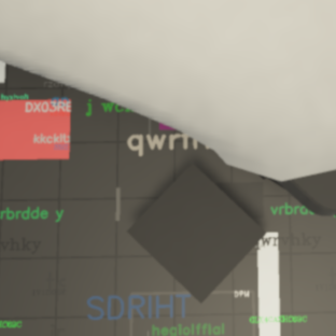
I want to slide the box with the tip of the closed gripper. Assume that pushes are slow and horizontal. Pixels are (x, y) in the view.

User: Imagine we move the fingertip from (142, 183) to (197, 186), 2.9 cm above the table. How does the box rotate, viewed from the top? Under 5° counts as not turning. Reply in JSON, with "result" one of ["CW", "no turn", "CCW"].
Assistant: {"result": "CW"}

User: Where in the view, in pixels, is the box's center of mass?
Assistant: (199, 232)

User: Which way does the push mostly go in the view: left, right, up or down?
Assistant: right
